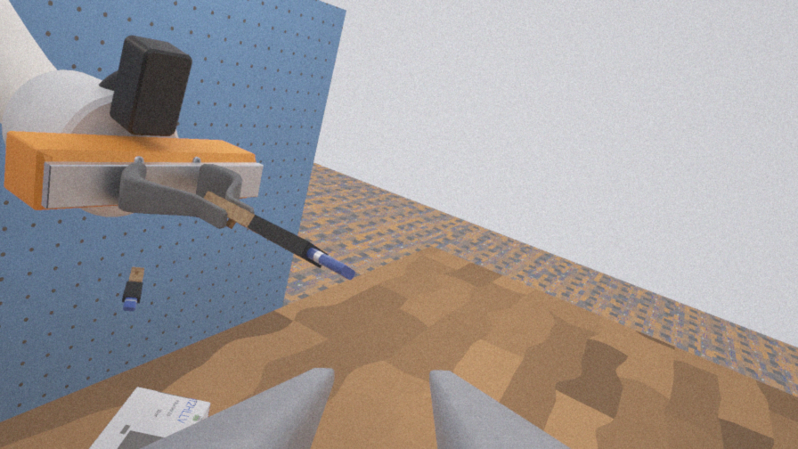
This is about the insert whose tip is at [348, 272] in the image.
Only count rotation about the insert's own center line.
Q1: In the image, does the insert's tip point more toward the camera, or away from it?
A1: Toward
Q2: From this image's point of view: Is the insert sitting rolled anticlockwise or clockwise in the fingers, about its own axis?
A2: Clockwise
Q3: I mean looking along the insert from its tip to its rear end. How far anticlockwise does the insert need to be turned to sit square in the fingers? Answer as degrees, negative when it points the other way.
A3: 29
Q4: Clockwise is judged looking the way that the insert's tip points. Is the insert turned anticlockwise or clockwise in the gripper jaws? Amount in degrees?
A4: 29° anticlockwise
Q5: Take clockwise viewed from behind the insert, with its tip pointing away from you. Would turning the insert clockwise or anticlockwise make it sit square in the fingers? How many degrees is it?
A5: 29° clockwise
